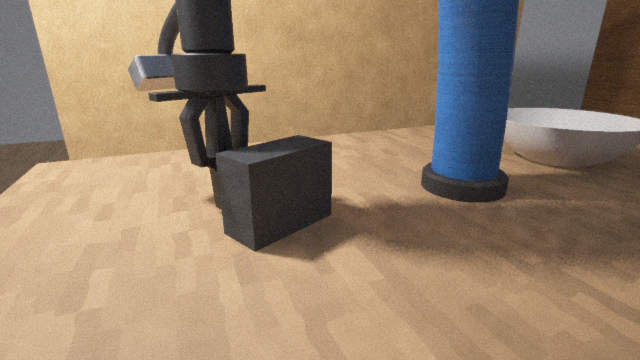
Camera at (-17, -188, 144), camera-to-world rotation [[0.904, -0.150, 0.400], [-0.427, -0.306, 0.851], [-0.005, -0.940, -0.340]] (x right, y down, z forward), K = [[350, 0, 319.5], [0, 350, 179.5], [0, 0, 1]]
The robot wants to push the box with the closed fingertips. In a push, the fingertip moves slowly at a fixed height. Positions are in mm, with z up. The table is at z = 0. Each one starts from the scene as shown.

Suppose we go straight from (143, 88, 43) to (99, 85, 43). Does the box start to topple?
No

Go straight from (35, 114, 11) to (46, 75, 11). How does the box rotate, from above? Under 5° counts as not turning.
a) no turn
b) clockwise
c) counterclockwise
c

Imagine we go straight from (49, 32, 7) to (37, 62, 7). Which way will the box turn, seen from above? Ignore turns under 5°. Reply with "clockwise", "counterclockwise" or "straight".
clockwise

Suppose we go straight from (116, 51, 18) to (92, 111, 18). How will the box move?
It slides, and turns counterclockwise by about 50° (seen from above).

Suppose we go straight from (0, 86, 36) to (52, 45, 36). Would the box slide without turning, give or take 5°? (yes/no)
no

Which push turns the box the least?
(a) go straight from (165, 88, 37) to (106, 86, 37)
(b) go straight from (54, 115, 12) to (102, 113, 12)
(a)
